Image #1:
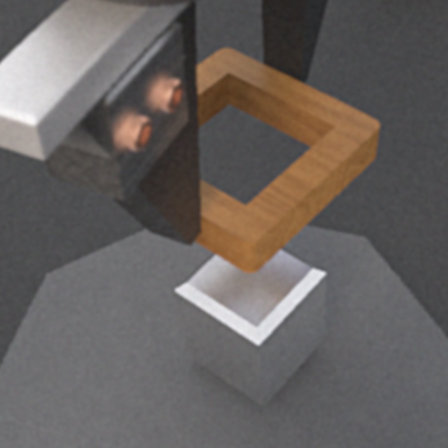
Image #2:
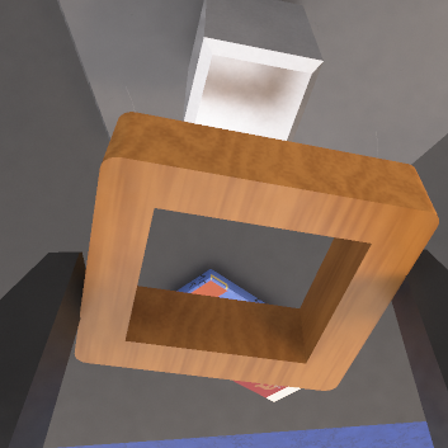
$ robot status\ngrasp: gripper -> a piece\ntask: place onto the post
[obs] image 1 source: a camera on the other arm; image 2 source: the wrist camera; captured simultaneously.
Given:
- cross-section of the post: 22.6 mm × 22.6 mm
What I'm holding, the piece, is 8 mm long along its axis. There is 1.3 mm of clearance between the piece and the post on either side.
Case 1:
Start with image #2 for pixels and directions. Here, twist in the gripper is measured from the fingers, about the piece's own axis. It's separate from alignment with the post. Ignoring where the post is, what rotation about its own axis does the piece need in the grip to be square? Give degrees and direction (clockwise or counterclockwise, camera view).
13.7° counterclockwise
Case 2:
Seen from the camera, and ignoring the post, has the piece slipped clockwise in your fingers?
Yes
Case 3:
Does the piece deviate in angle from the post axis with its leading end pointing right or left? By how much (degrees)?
right, 1.9°
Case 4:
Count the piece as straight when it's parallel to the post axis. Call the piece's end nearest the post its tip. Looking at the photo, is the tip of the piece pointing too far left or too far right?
It's pointing too far right.
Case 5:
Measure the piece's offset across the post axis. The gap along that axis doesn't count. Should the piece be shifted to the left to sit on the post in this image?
No
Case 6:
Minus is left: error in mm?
-3 mm
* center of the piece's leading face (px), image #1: (237, 165)
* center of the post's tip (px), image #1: (249, 275)
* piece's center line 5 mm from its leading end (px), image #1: (236, 145)
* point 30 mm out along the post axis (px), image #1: (242, 173)
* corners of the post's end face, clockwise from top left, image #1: (186, 282), (243, 227), (313, 268), (256, 327)
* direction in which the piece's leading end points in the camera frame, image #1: [-0.06, 0.57, 0.82]
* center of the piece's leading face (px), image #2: (239, 241)
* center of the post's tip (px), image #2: (250, 105)
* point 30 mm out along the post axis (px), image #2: (262, 239)
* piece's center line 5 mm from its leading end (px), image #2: (239, 274)
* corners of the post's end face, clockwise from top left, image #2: (212, 54), (311, 73), (283, 149), (192, 134)
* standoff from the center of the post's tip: 28 mm
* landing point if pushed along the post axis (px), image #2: (234, 116)
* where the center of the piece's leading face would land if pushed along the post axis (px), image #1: (244, 261)
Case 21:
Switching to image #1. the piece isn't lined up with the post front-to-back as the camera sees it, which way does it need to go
forward, toward the camera
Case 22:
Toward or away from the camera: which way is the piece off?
Away from the camera
